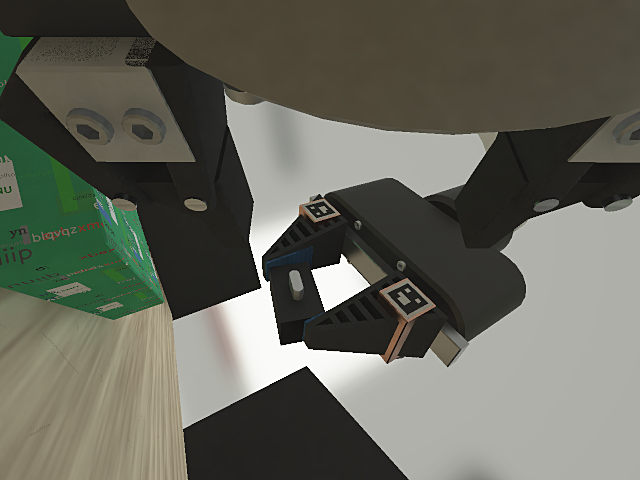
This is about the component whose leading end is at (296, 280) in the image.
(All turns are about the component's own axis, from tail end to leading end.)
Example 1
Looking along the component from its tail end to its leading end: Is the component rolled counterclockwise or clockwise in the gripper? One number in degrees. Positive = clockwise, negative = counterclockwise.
-17
